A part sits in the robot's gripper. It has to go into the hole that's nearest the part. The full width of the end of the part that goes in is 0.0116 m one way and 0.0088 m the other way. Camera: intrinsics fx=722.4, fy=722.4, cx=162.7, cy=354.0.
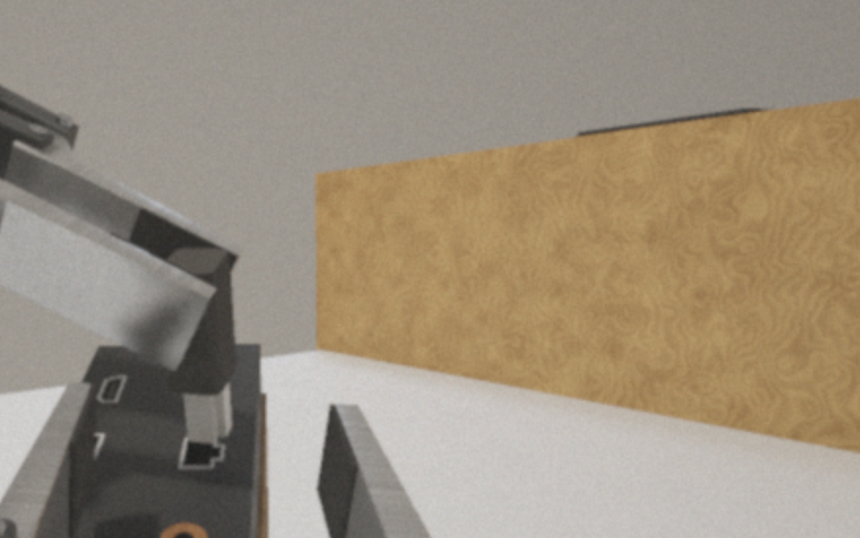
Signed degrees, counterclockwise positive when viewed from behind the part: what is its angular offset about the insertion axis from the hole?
-11
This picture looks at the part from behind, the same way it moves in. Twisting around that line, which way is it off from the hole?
Clockwise.
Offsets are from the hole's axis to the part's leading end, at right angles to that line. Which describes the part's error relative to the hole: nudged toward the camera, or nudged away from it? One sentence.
It's nudged toward the camera.
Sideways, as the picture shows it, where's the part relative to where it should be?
Too far right
